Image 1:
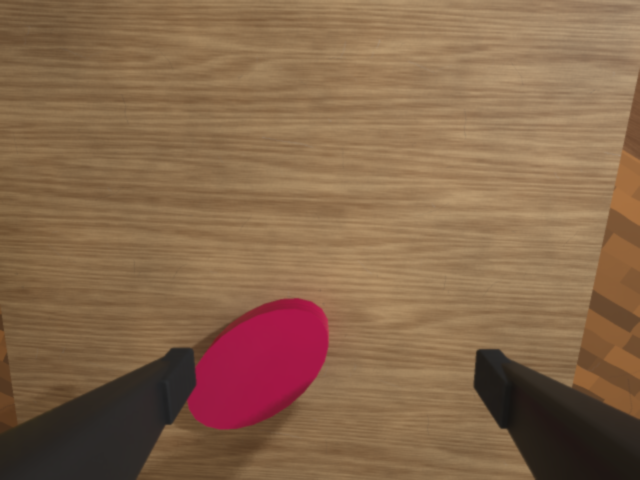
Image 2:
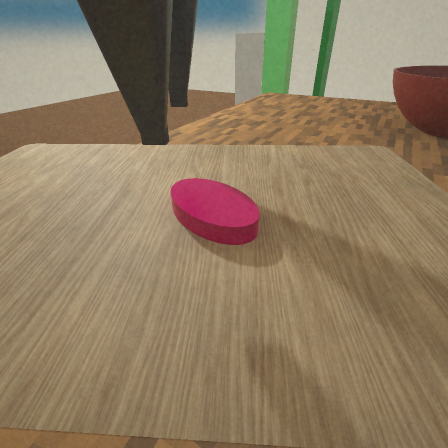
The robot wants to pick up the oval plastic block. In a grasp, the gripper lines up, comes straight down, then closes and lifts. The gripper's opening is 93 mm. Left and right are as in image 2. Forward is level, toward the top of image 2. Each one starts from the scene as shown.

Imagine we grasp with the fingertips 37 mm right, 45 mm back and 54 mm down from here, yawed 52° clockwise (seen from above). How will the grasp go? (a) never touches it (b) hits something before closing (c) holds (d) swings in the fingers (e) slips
c

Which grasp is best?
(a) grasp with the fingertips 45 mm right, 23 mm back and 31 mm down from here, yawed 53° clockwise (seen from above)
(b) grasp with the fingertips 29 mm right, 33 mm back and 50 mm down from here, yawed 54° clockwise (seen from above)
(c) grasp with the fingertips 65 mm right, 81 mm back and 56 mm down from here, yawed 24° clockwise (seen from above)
(b)

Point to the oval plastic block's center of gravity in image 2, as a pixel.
(212, 207)

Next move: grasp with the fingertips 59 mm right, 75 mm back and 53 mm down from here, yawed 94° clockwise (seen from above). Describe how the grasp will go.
A finger catches its edge, and pushes it aside.

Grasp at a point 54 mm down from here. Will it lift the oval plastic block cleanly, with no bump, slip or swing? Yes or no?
No

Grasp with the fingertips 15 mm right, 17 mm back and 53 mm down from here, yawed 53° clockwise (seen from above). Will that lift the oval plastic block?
Yes.

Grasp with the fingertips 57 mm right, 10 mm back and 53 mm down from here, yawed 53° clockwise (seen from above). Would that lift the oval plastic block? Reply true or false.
false

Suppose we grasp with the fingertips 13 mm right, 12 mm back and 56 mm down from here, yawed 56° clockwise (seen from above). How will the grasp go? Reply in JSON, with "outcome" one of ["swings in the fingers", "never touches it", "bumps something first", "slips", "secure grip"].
{"outcome": "secure grip"}

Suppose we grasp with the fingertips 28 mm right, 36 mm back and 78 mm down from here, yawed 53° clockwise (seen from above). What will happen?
A finger hits the table on the way in.
